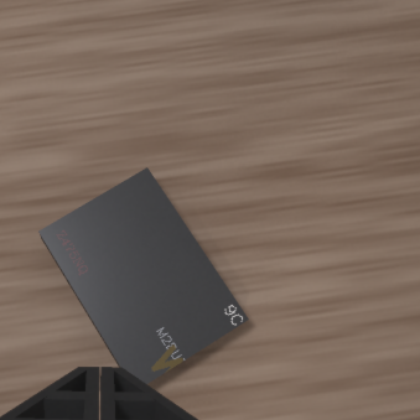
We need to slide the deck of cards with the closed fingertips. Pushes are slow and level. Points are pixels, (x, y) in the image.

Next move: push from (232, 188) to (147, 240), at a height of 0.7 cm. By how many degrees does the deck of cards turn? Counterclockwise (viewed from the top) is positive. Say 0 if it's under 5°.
23
